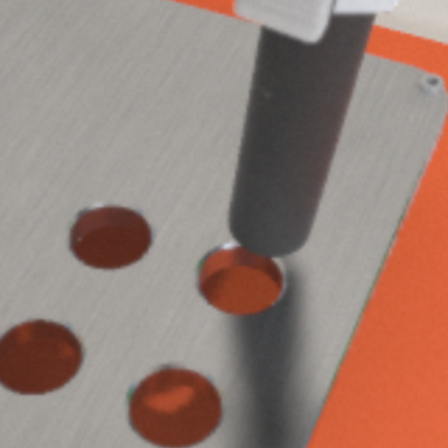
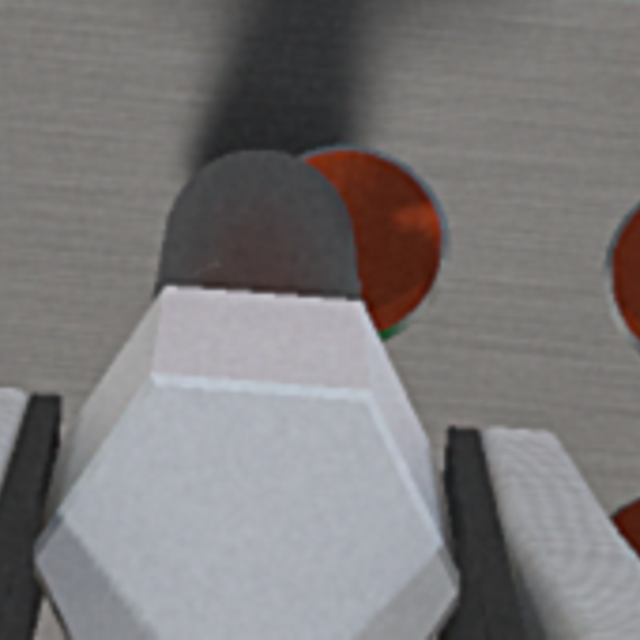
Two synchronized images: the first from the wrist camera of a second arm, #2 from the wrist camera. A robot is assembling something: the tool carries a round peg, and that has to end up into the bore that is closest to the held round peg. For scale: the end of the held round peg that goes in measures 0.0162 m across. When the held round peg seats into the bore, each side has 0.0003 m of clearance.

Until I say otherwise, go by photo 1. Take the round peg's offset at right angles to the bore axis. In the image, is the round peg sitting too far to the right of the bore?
Yes
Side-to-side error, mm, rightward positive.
4.7 mm
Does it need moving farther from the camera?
No.
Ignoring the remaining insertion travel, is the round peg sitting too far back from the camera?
Yes.
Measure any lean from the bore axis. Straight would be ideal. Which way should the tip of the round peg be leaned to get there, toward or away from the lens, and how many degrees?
Toward the lens, 4°
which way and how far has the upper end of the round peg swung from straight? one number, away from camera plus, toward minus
-4°
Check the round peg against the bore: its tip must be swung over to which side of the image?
Right
